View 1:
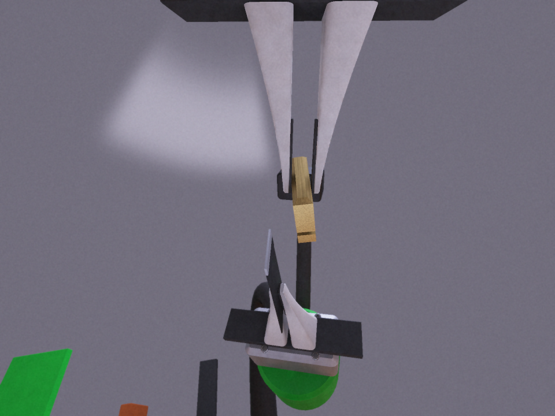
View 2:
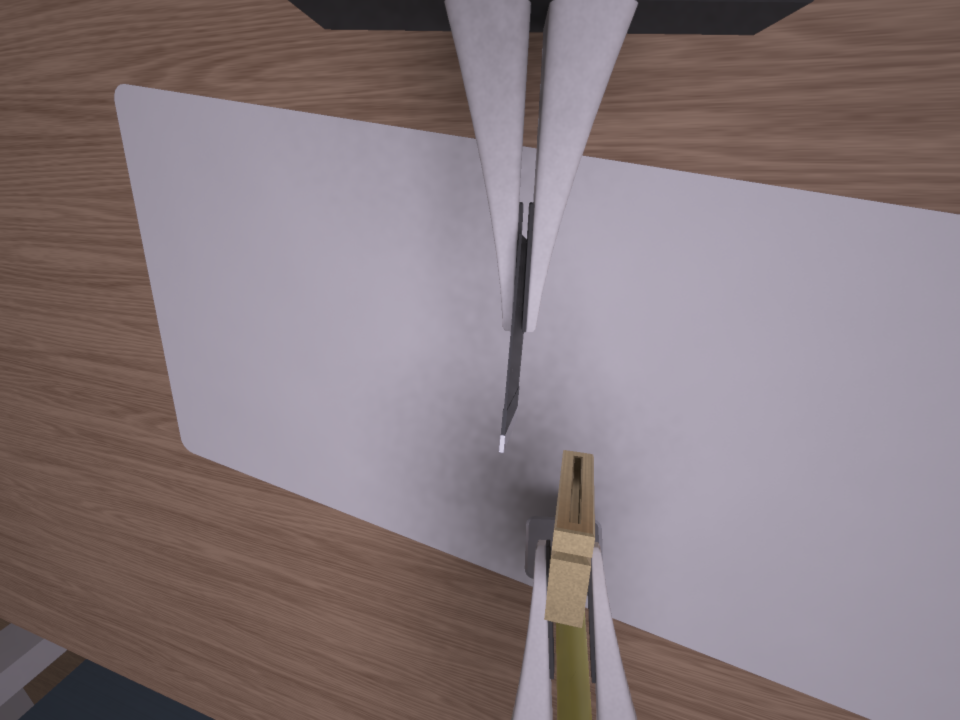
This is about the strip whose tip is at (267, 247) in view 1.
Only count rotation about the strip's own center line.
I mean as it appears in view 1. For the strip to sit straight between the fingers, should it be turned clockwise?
Yes
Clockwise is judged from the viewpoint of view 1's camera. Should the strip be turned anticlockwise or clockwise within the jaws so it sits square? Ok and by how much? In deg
Clockwise, 8°
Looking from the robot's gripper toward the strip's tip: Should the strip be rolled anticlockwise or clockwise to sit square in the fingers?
Anticlockwise
